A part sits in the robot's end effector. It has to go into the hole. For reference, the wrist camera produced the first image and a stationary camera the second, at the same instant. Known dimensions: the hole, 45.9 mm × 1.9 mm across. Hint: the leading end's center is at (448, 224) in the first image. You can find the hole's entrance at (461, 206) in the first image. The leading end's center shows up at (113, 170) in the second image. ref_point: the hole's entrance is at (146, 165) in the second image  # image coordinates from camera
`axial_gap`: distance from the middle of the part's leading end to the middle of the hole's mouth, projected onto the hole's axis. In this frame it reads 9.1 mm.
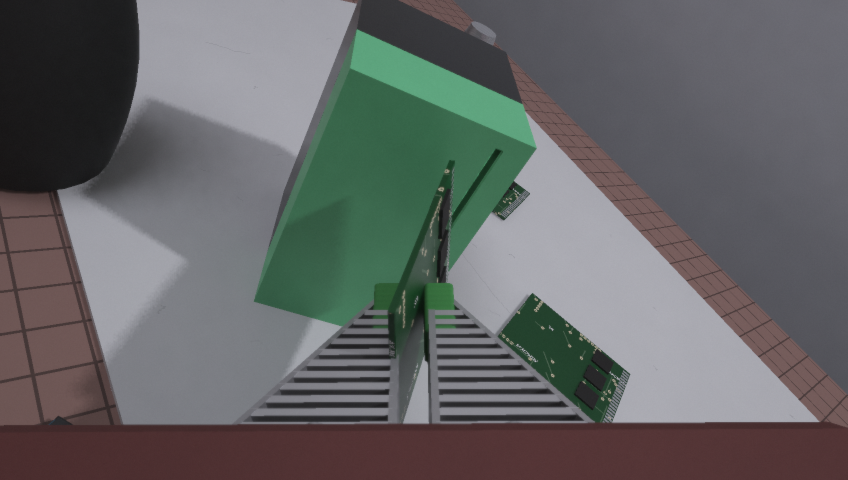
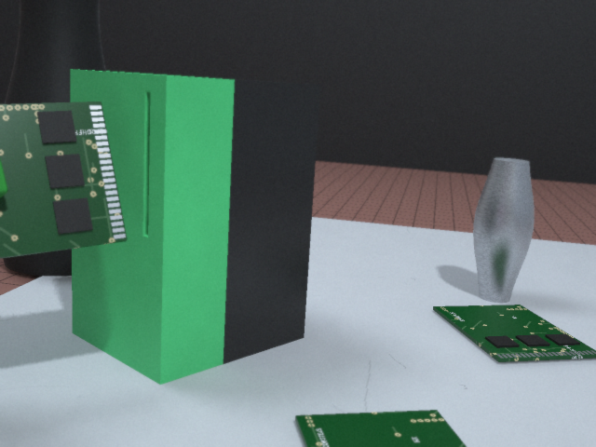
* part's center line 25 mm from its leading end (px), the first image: (430, 277)
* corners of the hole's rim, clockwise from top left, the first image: (495, 149), (501, 152), (432, 254), (427, 252)
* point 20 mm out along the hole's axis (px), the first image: (466, 248)
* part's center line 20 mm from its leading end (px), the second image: (47, 176)
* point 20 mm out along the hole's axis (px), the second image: (89, 168)
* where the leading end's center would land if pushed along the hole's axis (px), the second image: (138, 169)
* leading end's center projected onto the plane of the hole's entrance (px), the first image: (447, 205)
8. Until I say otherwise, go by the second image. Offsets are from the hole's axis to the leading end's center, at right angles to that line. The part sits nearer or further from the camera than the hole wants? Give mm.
Further, 4.6 mm.
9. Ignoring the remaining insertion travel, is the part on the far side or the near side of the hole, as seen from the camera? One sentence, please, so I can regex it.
It is on the far side.
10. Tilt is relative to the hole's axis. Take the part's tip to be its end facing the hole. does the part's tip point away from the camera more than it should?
no
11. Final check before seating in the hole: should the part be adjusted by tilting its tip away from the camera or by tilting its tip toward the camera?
It should be adjusted by tilting its tip 15.3° away from the camera.
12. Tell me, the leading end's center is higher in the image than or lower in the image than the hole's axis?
lower
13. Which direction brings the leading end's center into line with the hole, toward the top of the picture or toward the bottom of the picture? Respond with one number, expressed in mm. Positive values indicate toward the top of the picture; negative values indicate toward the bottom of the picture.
1.1
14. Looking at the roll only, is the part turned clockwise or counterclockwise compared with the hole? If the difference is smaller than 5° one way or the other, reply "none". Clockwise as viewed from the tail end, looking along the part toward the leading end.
counterclockwise
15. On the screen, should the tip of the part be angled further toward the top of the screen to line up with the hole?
No
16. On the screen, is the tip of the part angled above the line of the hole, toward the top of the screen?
Yes
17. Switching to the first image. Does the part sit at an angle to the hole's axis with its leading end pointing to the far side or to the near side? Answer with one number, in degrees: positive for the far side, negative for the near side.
4.7
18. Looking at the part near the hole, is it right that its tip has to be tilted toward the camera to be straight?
Yes
